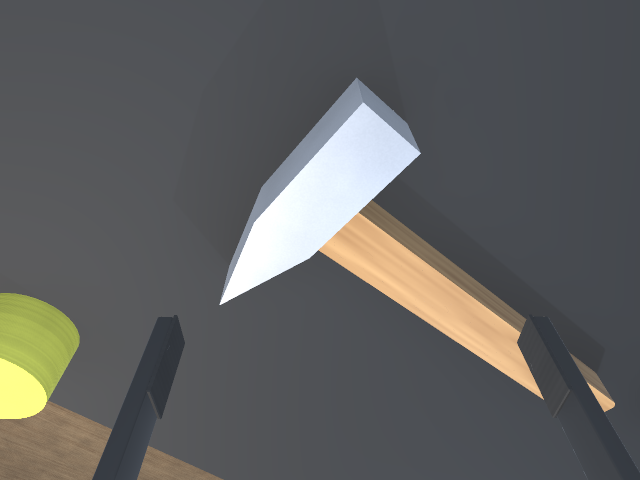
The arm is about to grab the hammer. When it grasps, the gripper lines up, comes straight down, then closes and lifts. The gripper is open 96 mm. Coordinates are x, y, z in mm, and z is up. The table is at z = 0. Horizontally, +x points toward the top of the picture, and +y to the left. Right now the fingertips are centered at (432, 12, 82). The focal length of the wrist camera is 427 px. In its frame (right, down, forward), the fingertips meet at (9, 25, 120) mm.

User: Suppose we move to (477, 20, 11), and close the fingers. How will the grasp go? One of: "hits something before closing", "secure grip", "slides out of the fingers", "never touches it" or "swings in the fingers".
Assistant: slides out of the fingers

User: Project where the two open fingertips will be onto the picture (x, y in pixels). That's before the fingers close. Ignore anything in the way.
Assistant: (187, 88) and (460, 89)

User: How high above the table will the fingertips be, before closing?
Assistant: 11 mm

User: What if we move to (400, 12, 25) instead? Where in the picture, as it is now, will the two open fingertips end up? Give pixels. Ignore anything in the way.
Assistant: (229, 279) and (450, 278)

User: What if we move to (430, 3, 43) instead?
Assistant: (237, 248) and (504, 248)

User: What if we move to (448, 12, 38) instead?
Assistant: (205, 197) and (485, 197)

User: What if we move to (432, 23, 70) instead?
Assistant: (155, 300) and (472, 299)

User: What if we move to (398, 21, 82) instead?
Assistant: (174, 400) and (465, 399)

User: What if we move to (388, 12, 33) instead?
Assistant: (229, 311) and (450, 310)

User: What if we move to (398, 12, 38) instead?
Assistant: (224, 303) and (457, 303)
